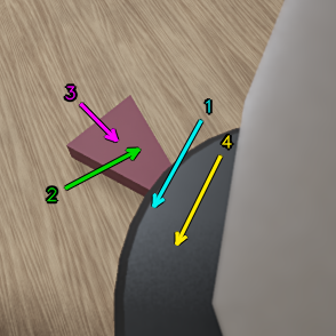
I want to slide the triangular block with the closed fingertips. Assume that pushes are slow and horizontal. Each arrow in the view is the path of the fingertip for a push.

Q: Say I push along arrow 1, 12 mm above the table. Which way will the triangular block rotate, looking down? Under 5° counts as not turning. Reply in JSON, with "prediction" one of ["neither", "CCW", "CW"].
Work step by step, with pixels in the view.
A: The push goes from (200, 121) to (154, 205).
In the view, it goes mostly down.
The center of mass is at (131, 155).
The push's line passes right of the center of mass.
Pushing down, right of the center of mass, turns it clockwise.
Answer: {"prediction": "CW"}
